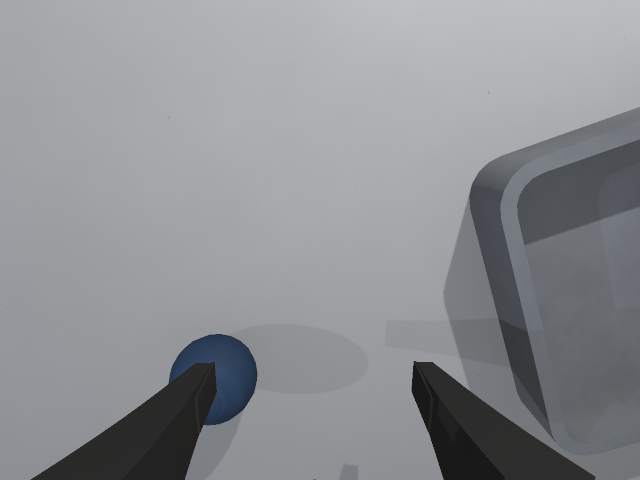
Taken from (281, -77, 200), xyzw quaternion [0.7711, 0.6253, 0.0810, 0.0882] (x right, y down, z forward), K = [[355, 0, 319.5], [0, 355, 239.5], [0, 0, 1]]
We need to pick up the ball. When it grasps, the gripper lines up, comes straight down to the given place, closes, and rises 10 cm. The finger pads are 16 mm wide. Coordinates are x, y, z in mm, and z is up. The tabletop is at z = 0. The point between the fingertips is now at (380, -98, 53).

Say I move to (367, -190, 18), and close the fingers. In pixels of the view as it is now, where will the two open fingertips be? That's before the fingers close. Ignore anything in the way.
(68, 348) and (232, 347)

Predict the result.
A finger hits the ball on the way in.

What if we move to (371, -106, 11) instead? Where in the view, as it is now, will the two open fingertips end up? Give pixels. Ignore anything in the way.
(217, 320) and (376, 320)

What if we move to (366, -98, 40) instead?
(216, 335) and (401, 334)

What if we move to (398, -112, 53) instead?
(197, 413) and (389, 412)

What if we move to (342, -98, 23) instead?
(211, 278) and (386, 278)

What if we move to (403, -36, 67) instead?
(359, 413) and (567, 411)

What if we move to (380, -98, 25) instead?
(230, 345) and (398, 344)

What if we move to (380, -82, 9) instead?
(262, 326) and (418, 325)
